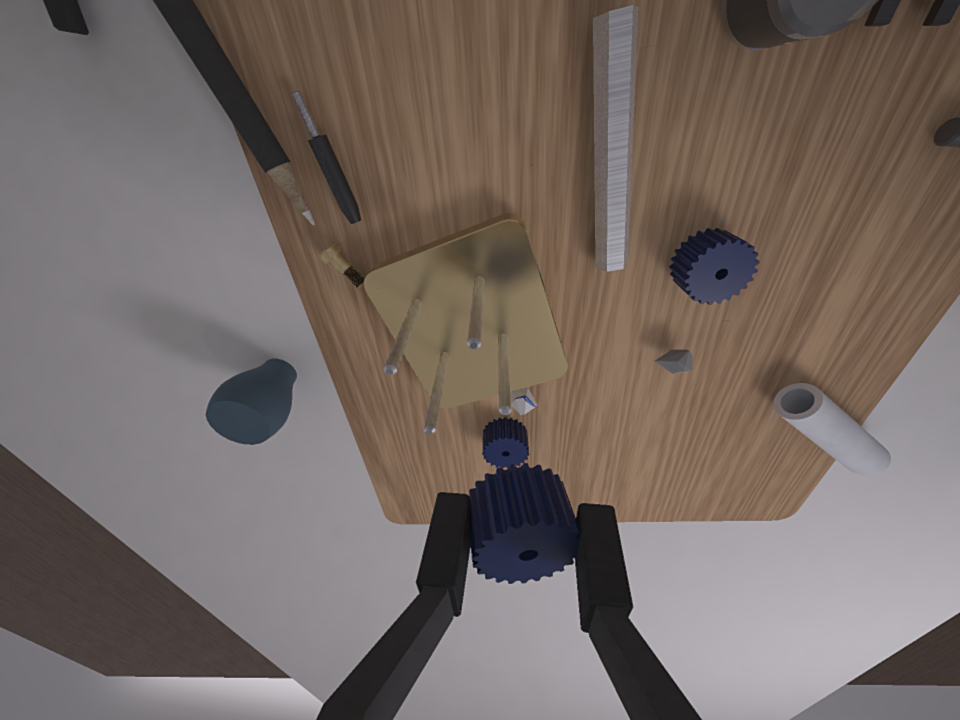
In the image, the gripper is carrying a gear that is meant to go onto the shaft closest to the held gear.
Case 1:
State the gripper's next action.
Swing the gear's tail end 8 degrees left, pivoting on its leading end. Shift the gear 3 mm left. Then slide it straight on.

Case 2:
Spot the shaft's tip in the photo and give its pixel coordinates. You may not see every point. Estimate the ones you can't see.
(505, 412)

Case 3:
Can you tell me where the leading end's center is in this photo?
(515, 496)

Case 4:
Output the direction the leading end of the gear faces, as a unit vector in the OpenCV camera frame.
[-0.11, -0.55, 0.83]

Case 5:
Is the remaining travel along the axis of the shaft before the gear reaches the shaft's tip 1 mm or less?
no

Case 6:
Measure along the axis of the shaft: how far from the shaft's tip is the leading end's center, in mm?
43 mm

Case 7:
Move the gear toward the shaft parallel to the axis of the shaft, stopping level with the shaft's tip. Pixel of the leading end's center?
(510, 412)
